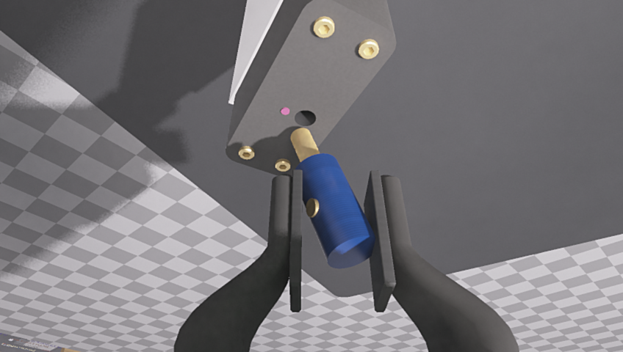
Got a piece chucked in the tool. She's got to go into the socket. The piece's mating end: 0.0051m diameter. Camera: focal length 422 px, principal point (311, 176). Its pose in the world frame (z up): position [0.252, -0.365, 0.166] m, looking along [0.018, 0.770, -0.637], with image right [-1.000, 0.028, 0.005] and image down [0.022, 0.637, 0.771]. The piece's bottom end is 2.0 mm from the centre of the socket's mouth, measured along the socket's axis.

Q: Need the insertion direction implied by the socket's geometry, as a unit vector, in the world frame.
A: [0.00, 0.00, -1.00]
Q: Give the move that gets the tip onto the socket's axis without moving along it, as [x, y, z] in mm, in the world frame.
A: [-1.5, -3.9, 0.0]
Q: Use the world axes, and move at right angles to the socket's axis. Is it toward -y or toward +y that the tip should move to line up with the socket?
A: -y
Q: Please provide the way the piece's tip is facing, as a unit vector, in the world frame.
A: [0.31, 0.02, -0.95]
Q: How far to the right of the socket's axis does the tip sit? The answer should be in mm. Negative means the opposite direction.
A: -1
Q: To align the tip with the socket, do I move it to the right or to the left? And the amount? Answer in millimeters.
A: Right, 1 mm
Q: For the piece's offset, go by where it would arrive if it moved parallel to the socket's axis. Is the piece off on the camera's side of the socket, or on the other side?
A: the other side
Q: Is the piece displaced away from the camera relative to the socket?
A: Yes
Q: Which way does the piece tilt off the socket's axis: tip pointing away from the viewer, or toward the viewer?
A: Away
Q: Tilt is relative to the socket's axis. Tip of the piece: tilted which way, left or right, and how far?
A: 18° to the left
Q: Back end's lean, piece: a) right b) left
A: a
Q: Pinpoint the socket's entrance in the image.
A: (305, 118)
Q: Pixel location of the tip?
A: (300, 135)
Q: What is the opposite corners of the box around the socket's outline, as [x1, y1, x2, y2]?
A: [294, 110, 316, 126]
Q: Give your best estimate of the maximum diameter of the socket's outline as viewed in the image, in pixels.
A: 22 px
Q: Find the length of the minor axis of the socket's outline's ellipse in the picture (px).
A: 16 px
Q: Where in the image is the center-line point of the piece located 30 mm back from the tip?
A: (342, 229)
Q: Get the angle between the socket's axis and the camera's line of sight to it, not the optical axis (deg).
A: 43°
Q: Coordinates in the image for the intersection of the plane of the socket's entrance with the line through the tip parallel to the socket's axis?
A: (300, 129)
